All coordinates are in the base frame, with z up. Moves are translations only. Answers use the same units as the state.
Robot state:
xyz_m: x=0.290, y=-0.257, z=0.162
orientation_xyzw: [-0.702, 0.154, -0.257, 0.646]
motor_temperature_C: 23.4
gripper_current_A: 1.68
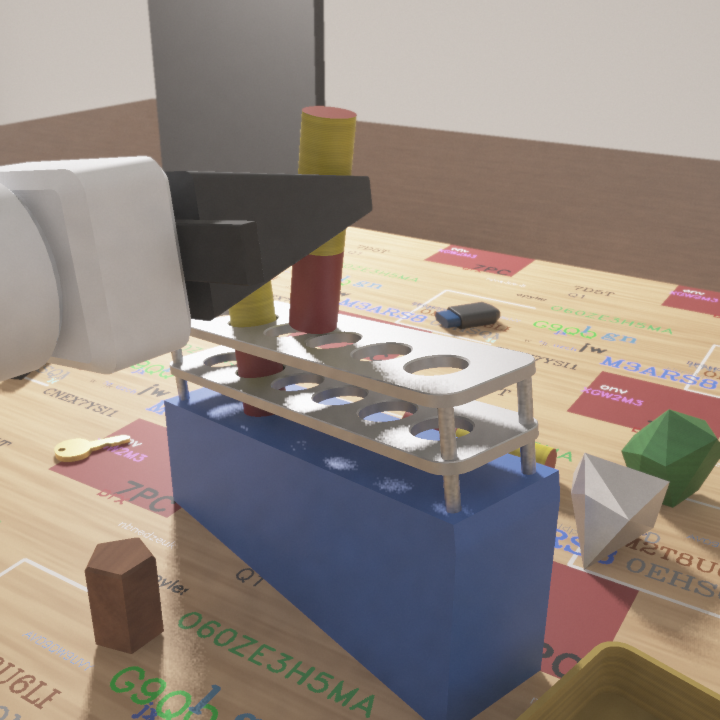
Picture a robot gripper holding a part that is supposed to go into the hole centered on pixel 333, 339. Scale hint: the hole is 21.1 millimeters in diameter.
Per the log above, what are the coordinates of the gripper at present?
x=0.290, y=-0.257, z=0.162
